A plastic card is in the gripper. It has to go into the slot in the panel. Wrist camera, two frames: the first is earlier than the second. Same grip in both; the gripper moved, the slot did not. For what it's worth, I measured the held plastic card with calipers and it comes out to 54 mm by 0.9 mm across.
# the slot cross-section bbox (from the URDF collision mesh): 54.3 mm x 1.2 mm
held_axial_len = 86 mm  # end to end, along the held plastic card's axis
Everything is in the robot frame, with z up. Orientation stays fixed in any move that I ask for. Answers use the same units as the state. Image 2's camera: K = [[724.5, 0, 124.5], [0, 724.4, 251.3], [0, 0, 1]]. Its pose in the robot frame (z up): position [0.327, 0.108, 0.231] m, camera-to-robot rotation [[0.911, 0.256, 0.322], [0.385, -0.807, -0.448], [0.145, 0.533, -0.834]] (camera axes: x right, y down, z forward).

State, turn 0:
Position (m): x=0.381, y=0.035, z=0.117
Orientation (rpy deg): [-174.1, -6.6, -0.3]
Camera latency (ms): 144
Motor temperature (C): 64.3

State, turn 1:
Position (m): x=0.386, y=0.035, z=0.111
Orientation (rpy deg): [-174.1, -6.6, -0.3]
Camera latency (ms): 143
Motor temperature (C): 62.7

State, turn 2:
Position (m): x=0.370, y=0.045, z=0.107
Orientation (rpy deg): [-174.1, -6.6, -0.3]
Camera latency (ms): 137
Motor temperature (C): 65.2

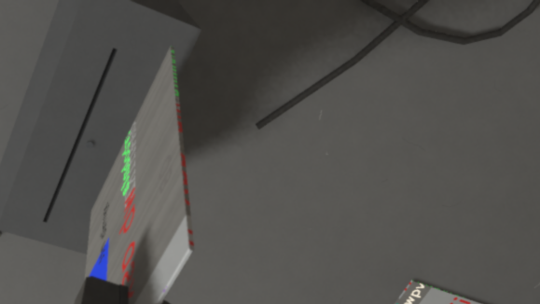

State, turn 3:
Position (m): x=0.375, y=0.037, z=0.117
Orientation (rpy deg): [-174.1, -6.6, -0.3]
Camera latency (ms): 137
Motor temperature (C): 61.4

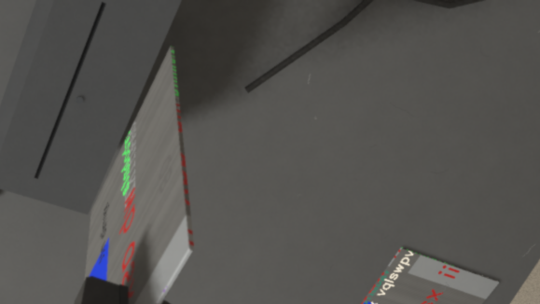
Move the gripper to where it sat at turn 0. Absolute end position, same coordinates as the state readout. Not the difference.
x=0.381, y=0.035, z=0.117

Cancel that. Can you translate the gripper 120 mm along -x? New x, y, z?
x=0.255, y=0.037, z=0.117

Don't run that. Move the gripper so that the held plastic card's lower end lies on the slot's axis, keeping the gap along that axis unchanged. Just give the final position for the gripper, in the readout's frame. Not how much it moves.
x=0.358, y=0.037, z=0.117
